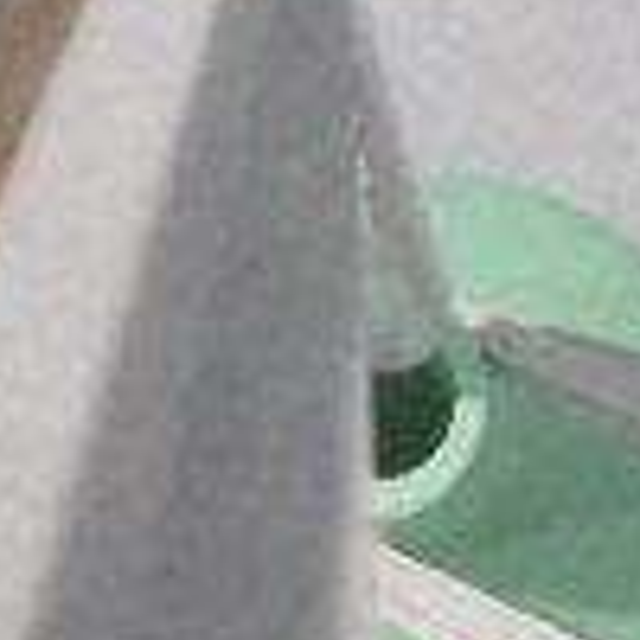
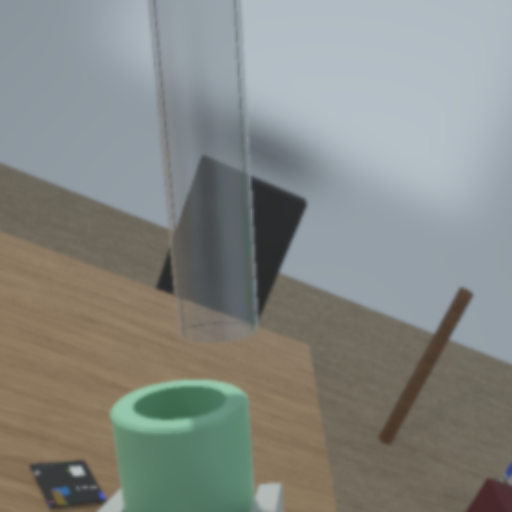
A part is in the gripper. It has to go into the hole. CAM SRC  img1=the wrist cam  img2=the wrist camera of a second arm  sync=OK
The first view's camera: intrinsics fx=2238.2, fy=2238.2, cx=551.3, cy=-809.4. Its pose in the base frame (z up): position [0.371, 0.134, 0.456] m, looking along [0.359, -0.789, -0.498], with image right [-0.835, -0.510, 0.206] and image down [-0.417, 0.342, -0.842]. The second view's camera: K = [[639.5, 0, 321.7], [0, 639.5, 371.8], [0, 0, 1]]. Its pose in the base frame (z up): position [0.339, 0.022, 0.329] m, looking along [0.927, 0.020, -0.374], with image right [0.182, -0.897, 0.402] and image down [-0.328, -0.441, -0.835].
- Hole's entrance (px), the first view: (385, 399)
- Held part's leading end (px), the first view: (393, 304)
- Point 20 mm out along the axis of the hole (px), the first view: (359, 344)
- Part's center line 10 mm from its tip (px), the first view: (380, 272)
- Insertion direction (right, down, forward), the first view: [0.03, 0.61, 0.79]
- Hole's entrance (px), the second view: (180, 401)
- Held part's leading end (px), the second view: (218, 331)
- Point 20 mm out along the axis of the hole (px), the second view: (162, 227)
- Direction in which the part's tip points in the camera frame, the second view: [0.02, 0.95, 0.33]
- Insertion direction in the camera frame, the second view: [0.02, 0.94, 0.33]
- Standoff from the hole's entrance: 8.1 mm
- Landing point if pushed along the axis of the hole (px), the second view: (223, 398)
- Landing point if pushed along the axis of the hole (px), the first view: (402, 328)
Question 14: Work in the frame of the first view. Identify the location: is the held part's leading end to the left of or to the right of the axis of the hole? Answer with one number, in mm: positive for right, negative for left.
1.1
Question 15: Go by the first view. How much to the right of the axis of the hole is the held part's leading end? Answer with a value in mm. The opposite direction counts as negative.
1.1
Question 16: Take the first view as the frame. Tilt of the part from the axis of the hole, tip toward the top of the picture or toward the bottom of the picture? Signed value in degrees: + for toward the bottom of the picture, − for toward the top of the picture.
0.4
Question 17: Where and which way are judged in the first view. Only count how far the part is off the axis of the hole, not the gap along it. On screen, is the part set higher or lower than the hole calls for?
higher
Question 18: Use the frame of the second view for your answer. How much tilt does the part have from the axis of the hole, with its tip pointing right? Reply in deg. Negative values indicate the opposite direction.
-0.4
